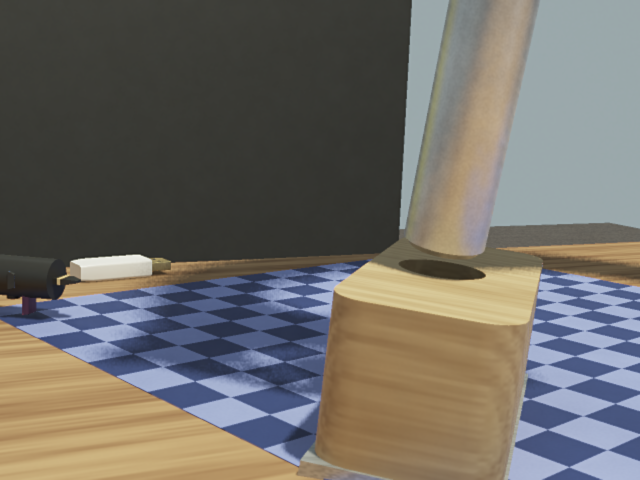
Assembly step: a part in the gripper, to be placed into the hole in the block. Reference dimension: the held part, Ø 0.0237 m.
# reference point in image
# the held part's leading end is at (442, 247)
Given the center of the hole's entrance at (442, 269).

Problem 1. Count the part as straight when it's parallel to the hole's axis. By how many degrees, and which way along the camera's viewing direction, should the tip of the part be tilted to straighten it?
7° toward the camera
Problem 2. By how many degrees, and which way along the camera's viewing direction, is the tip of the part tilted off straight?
7° away from the camera
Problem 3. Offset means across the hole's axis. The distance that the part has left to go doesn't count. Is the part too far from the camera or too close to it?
Too close to the camera, by 5.9 mm.
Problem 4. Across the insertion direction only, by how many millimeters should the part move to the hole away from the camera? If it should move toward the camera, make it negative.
+5.9 mm
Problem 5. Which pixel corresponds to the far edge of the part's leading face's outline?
(444, 238)
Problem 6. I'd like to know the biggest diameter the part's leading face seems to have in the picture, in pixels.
68
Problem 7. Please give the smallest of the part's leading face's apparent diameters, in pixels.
19
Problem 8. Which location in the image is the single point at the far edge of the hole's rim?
(443, 261)
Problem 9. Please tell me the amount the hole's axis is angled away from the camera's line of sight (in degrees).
79
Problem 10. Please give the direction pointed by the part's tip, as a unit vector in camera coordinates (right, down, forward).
[-0.15, 0.94, 0.31]
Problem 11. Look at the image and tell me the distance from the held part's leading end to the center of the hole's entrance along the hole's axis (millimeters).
7.5
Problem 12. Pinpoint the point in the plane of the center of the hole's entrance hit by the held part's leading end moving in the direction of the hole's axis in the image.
(439, 272)
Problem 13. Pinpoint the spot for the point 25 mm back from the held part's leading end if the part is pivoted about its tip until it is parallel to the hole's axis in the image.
(454, 162)
